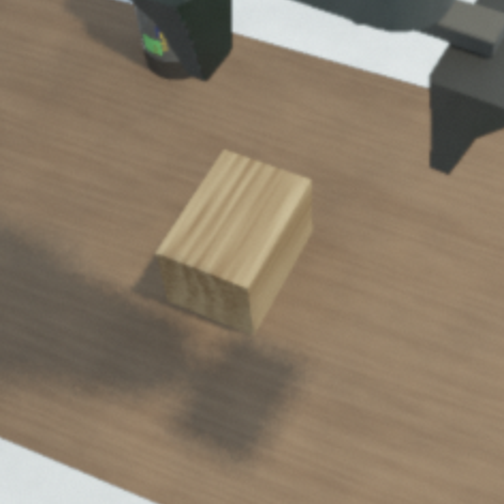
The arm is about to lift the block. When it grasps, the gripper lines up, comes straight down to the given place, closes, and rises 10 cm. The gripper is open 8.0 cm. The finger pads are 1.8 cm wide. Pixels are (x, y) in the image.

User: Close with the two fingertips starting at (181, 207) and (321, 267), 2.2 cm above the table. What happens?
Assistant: It's held firmly, and lifts cleanly.
